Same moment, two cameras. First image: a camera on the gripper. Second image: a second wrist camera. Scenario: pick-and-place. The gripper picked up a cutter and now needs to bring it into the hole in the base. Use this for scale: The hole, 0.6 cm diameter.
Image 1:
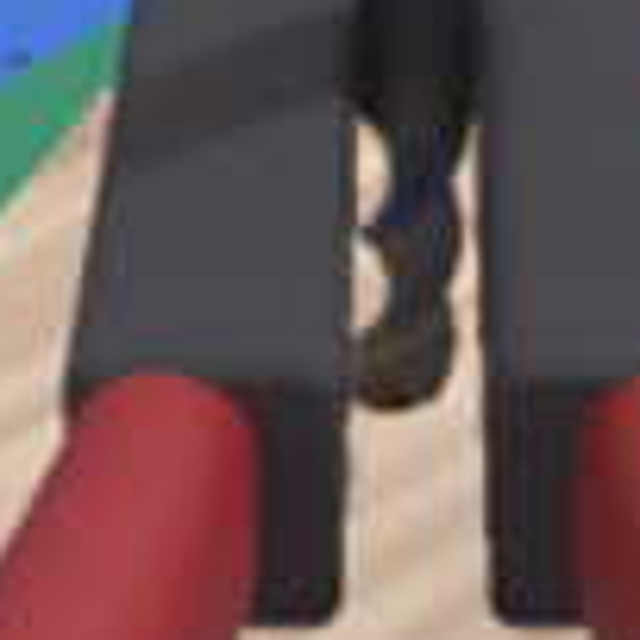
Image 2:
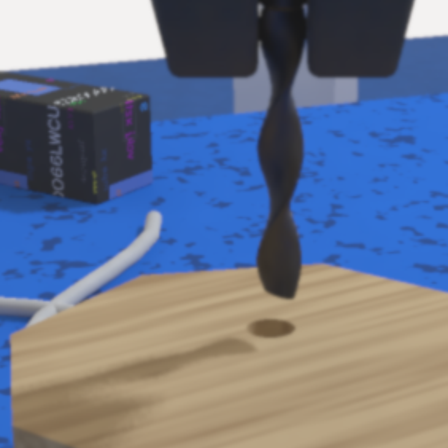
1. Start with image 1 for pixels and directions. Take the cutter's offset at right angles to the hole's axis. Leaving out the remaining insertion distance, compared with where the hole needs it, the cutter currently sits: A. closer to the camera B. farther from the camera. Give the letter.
A
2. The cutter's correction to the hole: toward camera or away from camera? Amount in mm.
Away from camera, 2.3 mm.
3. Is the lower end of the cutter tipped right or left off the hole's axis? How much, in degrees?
1 deg left
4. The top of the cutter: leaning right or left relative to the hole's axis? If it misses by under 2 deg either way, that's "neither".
neither
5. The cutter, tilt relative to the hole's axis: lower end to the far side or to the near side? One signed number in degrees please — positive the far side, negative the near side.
2
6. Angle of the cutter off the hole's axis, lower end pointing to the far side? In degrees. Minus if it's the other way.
2
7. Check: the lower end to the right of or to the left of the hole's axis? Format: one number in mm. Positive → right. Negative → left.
0.9
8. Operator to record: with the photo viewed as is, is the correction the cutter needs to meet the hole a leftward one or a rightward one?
Leftward
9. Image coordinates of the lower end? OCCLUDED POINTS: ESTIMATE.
(406, 365)
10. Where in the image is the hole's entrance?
(389, 366)
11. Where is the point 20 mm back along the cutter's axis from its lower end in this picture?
(411, 213)
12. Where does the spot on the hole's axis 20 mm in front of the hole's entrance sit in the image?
(386, 211)
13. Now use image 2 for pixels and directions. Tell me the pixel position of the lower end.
(278, 292)
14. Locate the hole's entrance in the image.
(270, 328)
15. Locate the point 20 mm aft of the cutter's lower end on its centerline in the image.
(280, 128)
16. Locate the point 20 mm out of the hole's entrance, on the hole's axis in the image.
(270, 168)
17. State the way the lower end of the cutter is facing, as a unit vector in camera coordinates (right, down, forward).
[-0.01, 0.92, 0.40]
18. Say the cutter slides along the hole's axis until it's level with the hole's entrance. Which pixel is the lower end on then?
(278, 335)
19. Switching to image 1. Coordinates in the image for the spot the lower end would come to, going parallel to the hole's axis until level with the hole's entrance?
(406, 404)
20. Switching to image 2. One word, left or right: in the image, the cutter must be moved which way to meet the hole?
left
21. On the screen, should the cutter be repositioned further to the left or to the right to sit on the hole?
It should be repositioned further to the left.
